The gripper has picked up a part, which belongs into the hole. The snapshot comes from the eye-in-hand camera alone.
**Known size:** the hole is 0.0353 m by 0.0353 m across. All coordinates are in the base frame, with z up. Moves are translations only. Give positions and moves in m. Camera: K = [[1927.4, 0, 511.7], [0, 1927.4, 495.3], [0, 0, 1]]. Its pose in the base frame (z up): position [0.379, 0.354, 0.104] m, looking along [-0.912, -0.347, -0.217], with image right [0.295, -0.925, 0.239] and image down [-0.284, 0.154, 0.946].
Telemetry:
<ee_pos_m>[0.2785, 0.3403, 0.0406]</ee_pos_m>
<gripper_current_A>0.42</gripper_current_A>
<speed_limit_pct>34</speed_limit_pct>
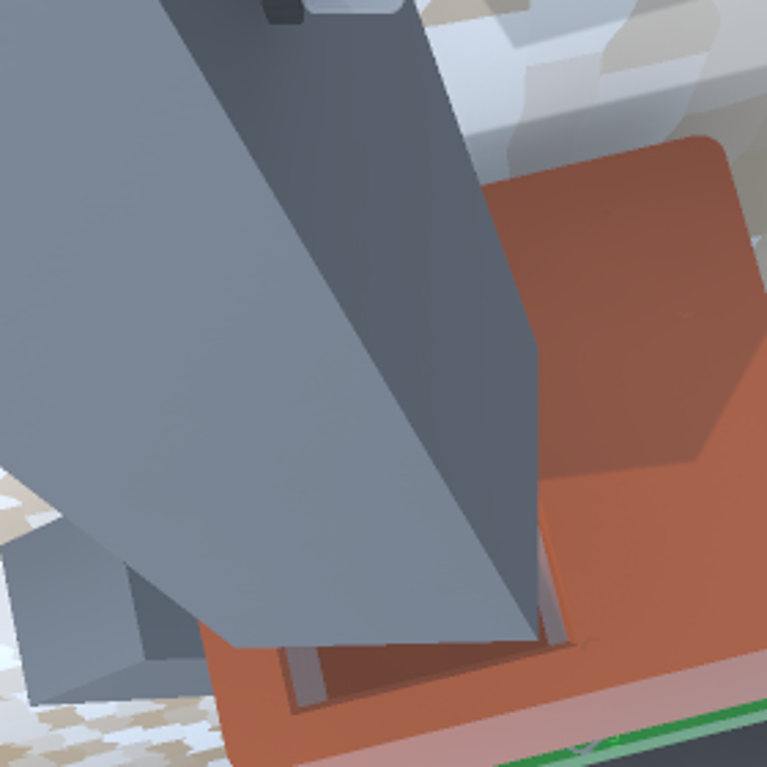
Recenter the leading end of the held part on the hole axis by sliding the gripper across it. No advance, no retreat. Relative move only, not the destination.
[0.0000, 0.0001, 0.0000]

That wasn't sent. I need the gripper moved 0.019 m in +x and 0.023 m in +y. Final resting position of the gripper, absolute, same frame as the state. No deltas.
[0.2975, 0.3633, 0.0406]
